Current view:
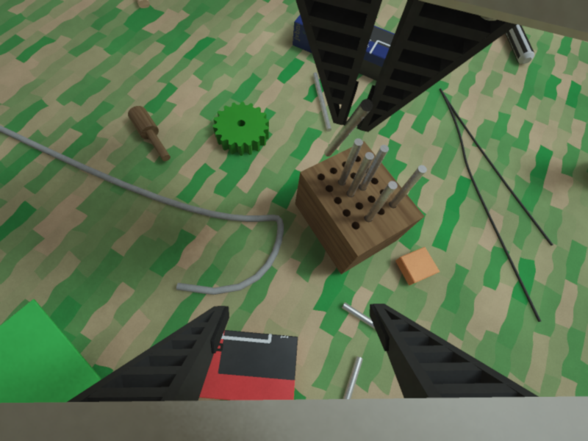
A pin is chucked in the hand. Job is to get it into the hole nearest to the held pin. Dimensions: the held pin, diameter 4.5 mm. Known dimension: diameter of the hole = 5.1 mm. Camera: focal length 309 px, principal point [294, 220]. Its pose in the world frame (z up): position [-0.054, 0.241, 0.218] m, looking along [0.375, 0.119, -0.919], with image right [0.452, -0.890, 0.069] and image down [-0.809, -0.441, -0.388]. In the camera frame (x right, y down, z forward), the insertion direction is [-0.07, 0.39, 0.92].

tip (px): [328, 152]
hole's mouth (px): [321, 176]
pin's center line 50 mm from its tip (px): [353, 121]
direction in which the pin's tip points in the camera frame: [-0.10, 0.04, 0.99]
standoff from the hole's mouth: 26.2 mm
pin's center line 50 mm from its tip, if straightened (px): [348, 81]
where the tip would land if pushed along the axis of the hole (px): [321, 176]
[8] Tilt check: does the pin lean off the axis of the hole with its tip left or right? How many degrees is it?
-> left, 7°
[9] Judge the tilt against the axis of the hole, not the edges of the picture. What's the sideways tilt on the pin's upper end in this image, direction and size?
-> Right, 7°
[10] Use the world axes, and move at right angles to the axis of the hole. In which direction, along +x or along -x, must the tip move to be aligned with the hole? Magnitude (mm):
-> -x, 0.2 mm
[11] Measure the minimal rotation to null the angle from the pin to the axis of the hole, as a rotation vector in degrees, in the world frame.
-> [-11, 18, 0]
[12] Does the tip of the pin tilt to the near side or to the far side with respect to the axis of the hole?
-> far side
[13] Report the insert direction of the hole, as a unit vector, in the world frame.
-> [0.00, 0.00, -1.00]
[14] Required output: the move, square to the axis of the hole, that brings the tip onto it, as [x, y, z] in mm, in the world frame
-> [-0.2, -0.1, 0.0]
